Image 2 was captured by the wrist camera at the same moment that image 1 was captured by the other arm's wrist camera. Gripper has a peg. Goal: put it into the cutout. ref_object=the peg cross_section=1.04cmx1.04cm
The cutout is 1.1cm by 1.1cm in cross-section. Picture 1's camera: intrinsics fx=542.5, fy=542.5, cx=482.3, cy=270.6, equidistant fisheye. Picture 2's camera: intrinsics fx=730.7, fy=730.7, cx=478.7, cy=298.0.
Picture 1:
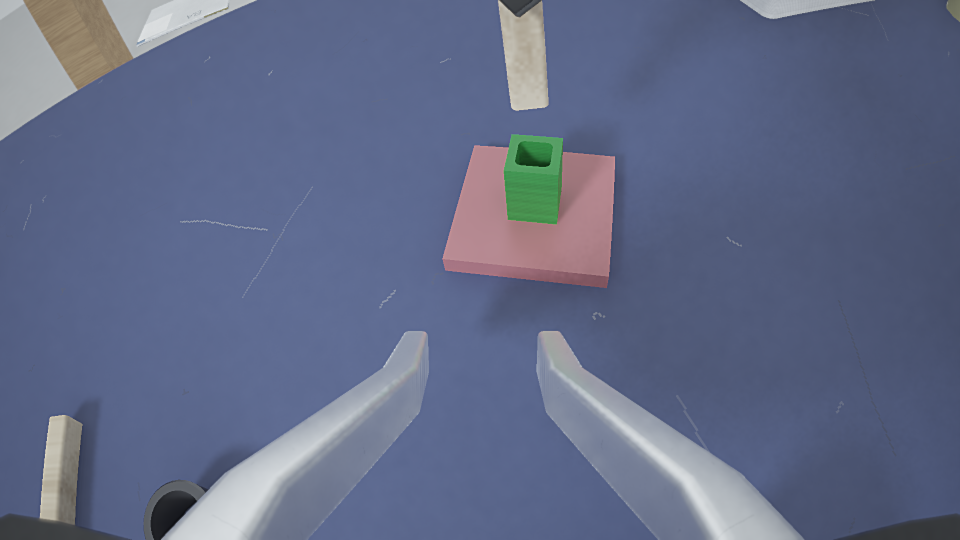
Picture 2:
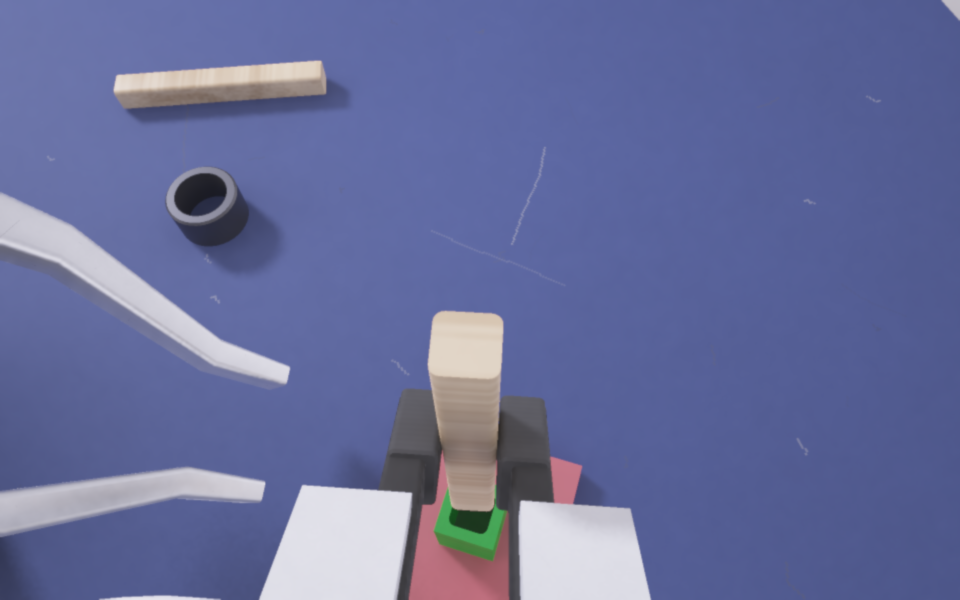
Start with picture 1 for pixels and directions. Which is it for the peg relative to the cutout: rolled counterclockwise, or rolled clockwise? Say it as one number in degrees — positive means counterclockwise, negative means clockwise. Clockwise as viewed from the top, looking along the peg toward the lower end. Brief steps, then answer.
Across its lower end, its midline runs from [510, 99] to [546, 95]
Matched to the cutout, that would run from [510, 97] to [546, 98]
So it's rolled about 14° counterclockwise
Final answer: 14
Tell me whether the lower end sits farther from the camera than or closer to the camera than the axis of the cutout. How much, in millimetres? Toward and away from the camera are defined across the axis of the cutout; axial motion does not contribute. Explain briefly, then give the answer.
Lower end at [528, 97], cutout at [534, 153]
Gap along the axis ≈ 21.8 mm
Pushed straight in, it lands at [530, 152]
Its miss has a component of 1.4 px farther from the camera
Scale that way ≈ 2.21 px/mm
Offset = 1.4 / 2.21 = 0.6 mm
Final answer: 0.6 mm farther
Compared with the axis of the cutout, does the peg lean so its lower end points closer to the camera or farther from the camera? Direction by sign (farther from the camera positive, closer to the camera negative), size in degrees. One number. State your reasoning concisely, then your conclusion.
If it were straight, the peg would be seen about 52° from end-on
It's seen about 52° from end-on
Its top leans 52 - 52 = 0°
Final answer: 0
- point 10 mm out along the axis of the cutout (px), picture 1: [533, 129]
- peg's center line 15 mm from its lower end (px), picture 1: [524, 54]
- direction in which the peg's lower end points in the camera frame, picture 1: [0.13, 0.56, 0.82]
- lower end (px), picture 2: [473, 488]
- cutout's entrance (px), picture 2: [472, 509]
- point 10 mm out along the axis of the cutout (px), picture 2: [471, 502]
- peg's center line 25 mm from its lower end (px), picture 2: [471, 459]
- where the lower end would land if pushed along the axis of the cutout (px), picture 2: [475, 506]
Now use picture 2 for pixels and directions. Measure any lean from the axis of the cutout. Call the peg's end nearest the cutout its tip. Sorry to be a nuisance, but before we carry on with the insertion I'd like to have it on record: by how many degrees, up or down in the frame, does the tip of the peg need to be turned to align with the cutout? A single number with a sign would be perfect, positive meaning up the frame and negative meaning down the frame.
+2°
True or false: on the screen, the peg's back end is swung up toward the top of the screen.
True
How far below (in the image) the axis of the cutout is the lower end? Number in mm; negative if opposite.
-1.0
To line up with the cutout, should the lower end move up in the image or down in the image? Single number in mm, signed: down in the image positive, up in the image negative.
1.0
